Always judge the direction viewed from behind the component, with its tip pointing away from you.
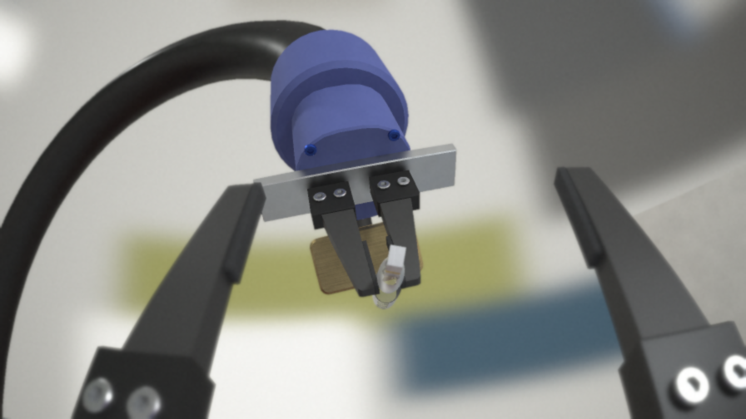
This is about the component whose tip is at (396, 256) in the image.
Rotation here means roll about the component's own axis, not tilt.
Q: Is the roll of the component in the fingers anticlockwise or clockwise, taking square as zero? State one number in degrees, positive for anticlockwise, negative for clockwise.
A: 23
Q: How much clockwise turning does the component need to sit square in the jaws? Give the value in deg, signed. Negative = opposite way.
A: 23
